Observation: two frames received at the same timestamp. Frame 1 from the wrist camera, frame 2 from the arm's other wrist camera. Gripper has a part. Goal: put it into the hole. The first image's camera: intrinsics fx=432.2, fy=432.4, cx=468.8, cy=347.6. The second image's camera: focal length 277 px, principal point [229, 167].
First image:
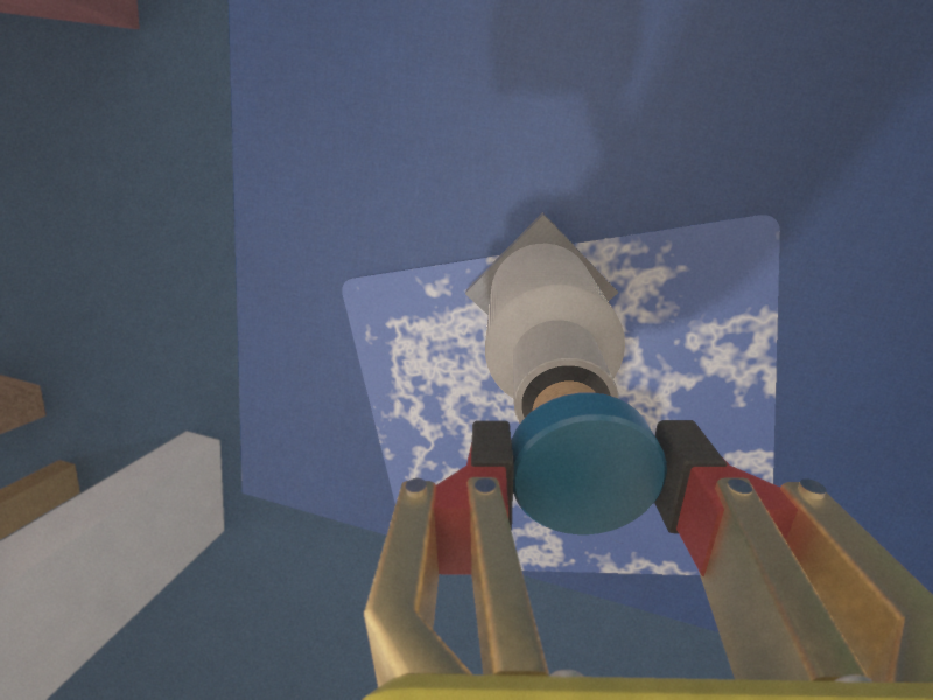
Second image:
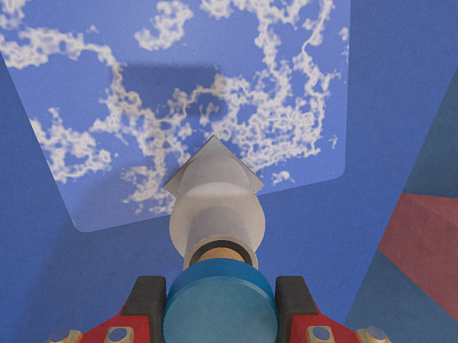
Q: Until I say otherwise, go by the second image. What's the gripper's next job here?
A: Tilt the part's tail end 3° right, pivoting on its leading end. Shift the part 1.0 mm to the far side. Then guide it straight in.
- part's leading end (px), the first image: [566, 410]
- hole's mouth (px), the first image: [566, 404]
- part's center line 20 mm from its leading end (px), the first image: [578, 449]
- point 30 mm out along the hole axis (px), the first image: [579, 464]
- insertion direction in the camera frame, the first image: [0.08, -0.42, 0.90]
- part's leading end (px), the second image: [221, 269]
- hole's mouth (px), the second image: [220, 268]
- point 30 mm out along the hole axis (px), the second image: [224, 320]
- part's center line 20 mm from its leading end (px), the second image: [220, 301]
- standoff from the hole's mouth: 2.0 mm
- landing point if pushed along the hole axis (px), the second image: [220, 267]
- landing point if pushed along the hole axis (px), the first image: [565, 407]
